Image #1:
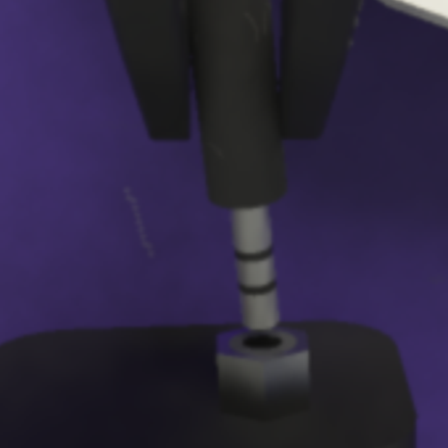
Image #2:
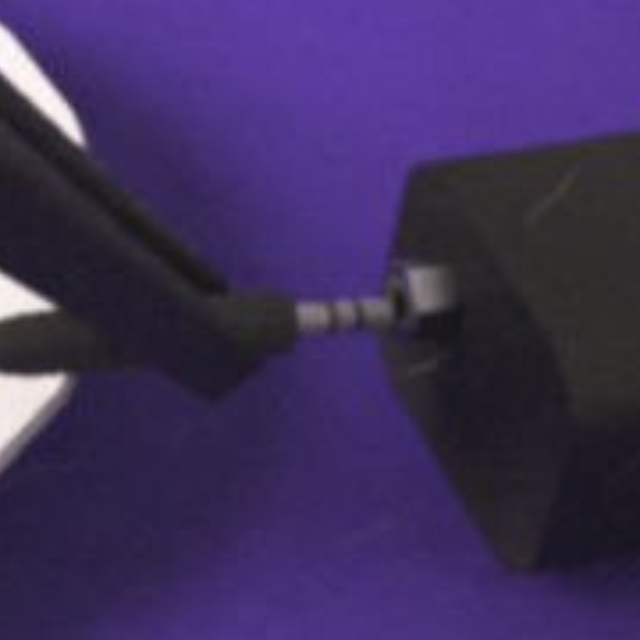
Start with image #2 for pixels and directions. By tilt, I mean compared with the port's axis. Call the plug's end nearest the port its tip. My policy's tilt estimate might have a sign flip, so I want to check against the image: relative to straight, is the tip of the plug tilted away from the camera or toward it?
The tip is tilted away from the camera.

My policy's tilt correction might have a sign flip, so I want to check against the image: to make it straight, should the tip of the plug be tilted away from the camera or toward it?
The tip should be tilted toward the camera.

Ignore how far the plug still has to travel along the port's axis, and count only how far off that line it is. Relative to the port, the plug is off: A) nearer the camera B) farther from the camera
B

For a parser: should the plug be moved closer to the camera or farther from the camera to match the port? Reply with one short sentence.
It should be moved closer to the camera.

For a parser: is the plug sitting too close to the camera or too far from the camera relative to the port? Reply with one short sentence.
It is too far from the camera.

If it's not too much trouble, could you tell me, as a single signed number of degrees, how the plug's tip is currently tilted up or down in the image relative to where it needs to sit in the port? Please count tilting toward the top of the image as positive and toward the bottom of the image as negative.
-4°

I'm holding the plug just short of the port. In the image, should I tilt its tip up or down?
Up

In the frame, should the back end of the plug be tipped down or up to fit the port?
down

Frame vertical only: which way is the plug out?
Toward the bottom

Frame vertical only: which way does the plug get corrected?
Toward the top

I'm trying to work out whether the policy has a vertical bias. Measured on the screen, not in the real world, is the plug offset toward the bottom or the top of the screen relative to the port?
Bottom
